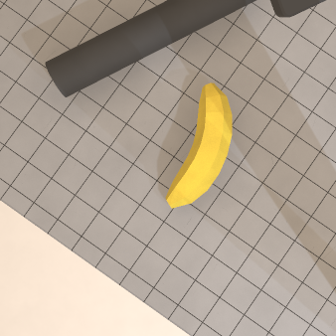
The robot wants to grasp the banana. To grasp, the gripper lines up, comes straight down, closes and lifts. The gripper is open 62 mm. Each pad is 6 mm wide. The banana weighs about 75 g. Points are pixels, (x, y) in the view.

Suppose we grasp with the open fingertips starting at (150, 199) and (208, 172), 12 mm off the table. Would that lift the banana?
No.
